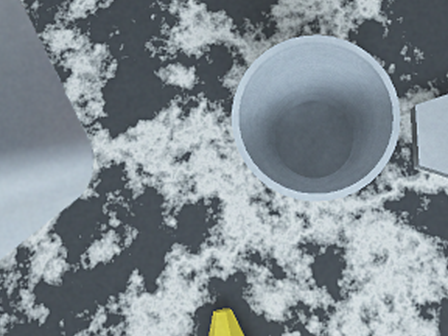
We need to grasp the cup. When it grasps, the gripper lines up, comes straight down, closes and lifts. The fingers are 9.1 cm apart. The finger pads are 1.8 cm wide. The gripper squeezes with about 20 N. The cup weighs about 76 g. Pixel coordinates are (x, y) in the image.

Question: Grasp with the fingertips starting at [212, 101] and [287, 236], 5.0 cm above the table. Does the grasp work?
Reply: No.
